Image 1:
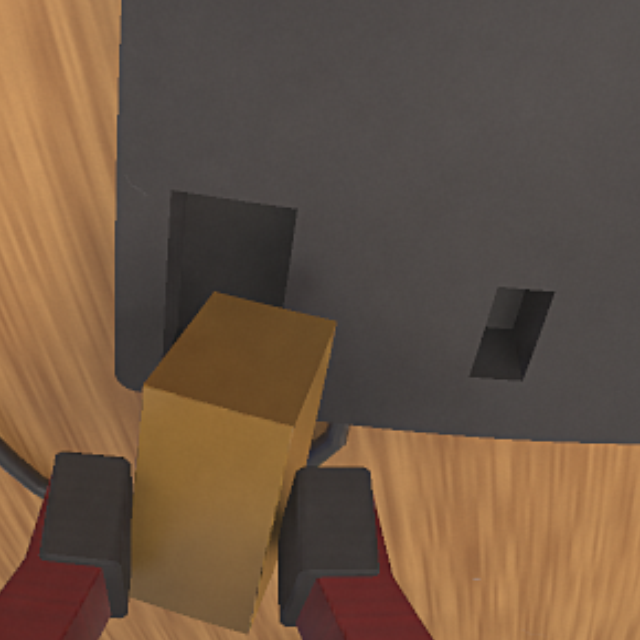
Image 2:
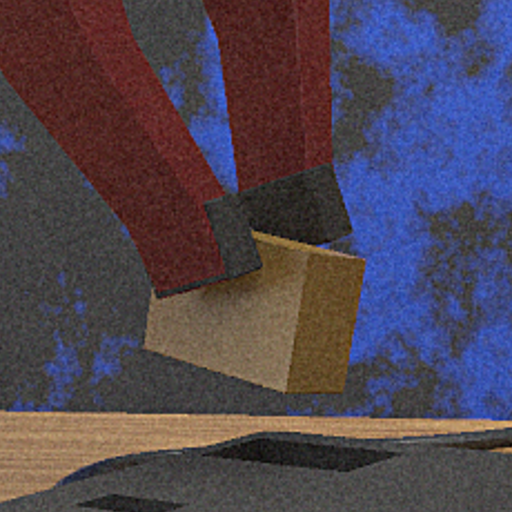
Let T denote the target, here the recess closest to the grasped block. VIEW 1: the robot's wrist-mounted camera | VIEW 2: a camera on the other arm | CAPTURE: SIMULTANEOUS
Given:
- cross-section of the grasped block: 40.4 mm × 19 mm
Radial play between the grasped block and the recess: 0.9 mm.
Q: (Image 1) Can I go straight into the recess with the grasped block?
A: Not yet. Swing the grasped block's back end 10° right and 10° away from the camera, pivoting on its leading end. Shift the grasped block 9.3 mm left and 6.1 mm toward the camera. Then slide it straight in.
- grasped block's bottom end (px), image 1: (256, 413)
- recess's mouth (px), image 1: (223, 301)
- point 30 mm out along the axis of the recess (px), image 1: (191, 423)
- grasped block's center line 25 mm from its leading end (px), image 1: (207, 508)
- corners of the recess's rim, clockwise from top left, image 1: (170, 189), (297, 208), (270, 394), (161, 376)
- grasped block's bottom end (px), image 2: (242, 371)
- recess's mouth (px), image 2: (300, 454)
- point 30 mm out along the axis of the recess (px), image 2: (289, 316)
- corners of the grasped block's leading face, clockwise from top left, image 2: (143, 348), (204, 351), (342, 394), (285, 394)
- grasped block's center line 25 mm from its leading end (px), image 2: (261, 253)
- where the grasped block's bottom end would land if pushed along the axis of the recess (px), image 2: (250, 459)
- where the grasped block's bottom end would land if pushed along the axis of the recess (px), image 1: (270, 338)
